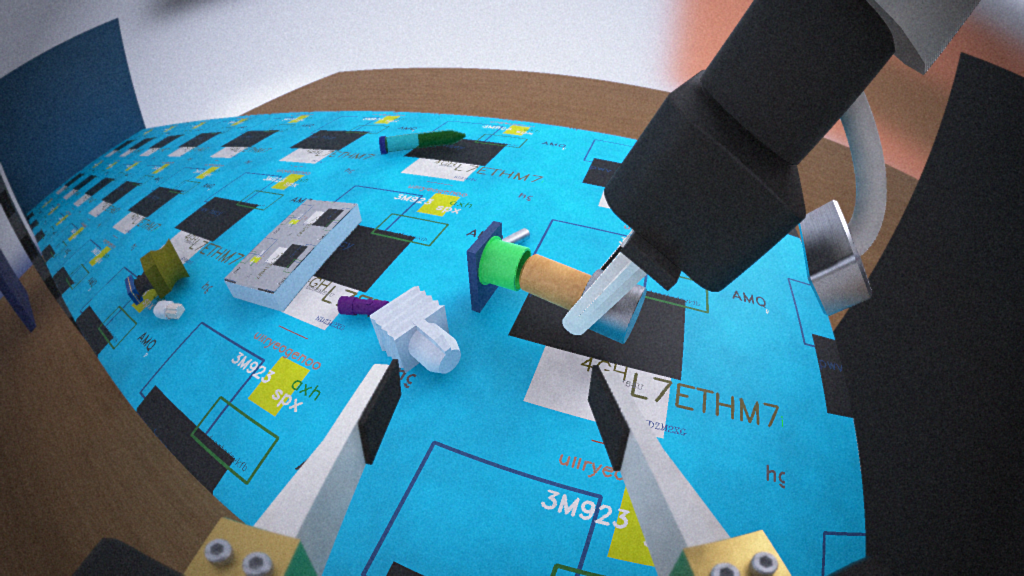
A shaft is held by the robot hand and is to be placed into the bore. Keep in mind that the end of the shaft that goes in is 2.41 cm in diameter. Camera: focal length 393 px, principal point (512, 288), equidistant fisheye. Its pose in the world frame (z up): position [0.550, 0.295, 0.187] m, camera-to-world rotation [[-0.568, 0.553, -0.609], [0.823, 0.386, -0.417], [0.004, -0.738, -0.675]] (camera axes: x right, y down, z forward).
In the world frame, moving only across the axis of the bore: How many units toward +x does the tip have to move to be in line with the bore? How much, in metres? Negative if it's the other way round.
0.0000

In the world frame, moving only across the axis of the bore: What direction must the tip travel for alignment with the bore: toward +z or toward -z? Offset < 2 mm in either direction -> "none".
none

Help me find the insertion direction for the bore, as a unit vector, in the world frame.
[0.18, -0.98, 0.00]

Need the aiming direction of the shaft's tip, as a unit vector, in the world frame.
[0.03, -1.00, 0.00]

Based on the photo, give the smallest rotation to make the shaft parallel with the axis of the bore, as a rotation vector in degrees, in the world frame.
[0, 0, 9]

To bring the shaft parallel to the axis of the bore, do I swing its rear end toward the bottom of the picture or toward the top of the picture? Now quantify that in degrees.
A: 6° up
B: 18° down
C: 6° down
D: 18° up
A

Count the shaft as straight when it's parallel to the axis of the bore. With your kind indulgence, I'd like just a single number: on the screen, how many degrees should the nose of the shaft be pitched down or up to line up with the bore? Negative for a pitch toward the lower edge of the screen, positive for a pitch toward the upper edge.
-6°

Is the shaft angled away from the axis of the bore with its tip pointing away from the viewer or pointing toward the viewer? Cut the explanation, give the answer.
Away
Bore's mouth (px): (523, 269)
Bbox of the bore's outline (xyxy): [515, 250, 530, 289]
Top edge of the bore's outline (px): (528, 250)
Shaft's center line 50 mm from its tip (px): (601, 301)
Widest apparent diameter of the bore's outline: 40 px
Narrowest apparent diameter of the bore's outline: 11 px
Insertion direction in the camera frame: [-0.91, -0.28, 0.30]
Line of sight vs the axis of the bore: 73°
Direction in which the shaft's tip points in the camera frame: [-0.84, -0.37, 0.39]
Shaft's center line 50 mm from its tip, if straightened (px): (605, 293)
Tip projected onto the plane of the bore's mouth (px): (523, 269)
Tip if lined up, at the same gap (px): (527, 271)
